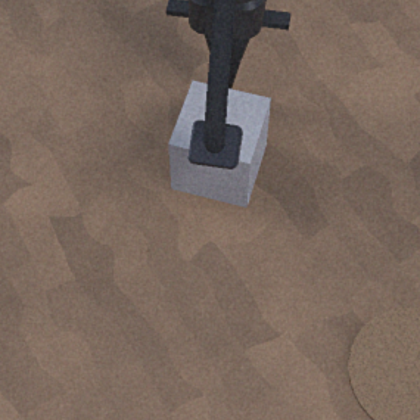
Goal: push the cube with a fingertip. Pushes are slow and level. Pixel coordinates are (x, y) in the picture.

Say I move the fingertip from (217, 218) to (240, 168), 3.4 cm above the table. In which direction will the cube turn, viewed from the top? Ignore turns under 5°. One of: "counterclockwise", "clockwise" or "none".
counterclockwise
